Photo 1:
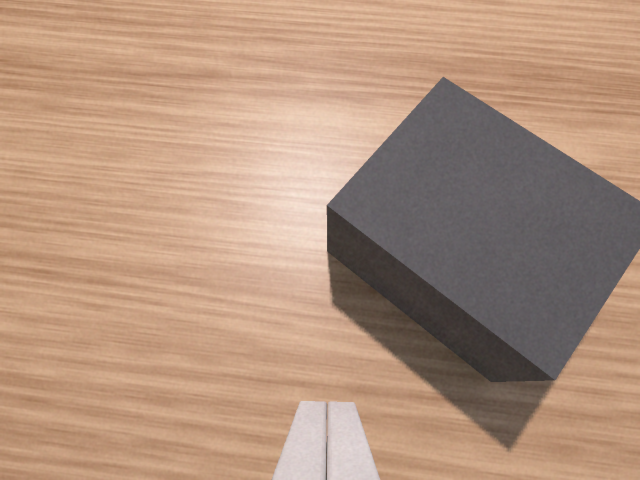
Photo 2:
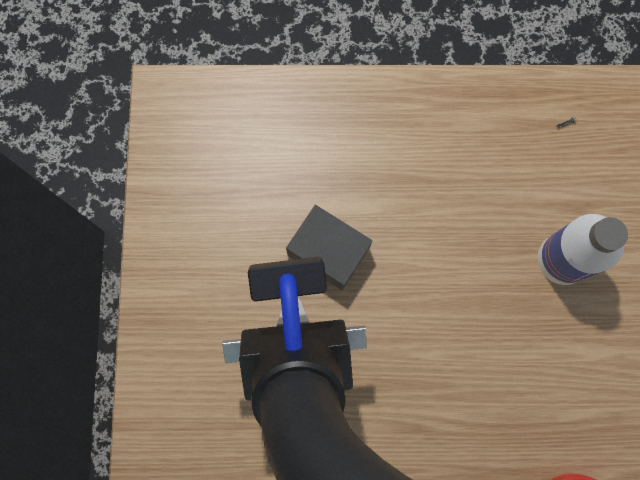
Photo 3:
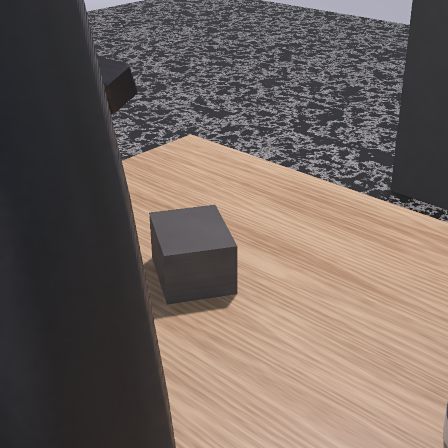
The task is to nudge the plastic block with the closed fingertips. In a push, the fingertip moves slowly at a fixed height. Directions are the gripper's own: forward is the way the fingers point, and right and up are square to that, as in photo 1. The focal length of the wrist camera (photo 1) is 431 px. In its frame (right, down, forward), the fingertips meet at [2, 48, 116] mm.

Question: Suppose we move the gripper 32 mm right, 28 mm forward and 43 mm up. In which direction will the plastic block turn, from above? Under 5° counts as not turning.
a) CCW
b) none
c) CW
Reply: c

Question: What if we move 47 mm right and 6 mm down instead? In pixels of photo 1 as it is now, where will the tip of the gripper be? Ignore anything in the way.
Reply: [500, 441]
